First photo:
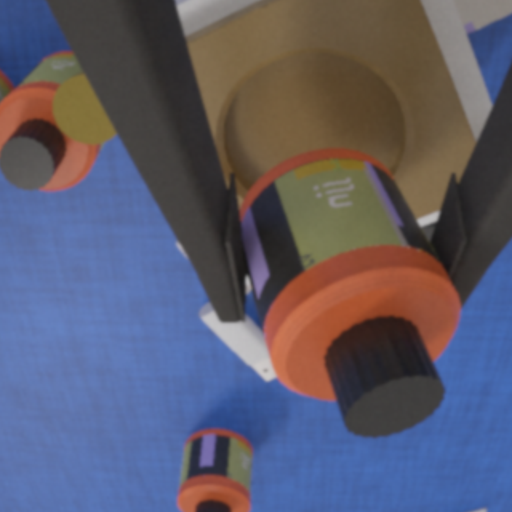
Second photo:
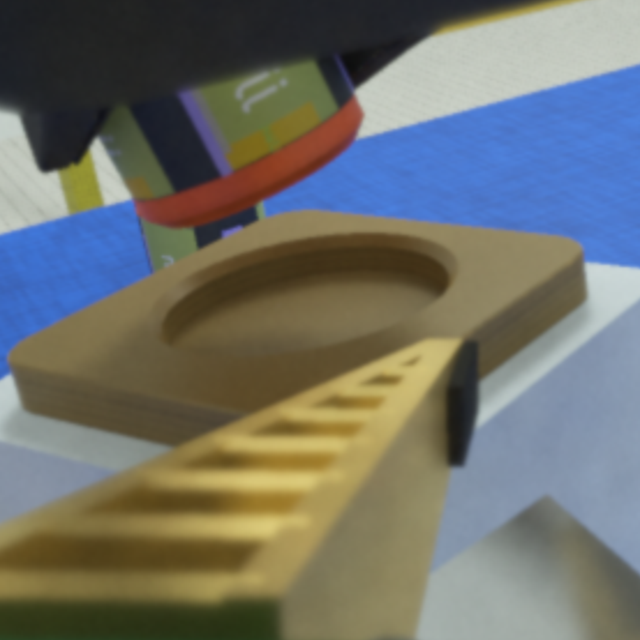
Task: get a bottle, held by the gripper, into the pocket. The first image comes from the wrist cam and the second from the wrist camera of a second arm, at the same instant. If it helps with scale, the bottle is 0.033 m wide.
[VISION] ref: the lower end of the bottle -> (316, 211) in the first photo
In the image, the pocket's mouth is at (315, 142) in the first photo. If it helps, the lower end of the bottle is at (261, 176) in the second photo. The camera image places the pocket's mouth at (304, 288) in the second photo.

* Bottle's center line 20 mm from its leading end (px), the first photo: (345, 281)
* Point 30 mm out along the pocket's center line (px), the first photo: (319, 218)
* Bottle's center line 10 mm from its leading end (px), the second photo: (227, 110)
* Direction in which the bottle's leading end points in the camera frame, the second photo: [0.38, 0.85, 0.36]
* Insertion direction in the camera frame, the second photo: [0.12, 0.91, 0.39]
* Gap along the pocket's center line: 14.4 mm
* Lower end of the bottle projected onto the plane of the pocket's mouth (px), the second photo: (281, 273)
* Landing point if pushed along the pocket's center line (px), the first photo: (315, 176)
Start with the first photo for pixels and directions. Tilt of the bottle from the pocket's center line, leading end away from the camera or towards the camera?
Towards
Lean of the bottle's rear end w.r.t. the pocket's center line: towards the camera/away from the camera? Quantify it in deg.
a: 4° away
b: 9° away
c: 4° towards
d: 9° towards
b
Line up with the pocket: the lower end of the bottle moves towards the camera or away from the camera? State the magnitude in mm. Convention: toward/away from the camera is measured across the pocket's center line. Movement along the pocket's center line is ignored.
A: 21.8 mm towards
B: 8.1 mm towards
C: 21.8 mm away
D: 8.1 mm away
B
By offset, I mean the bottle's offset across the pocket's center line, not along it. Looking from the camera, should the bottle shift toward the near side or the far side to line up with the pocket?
Near side
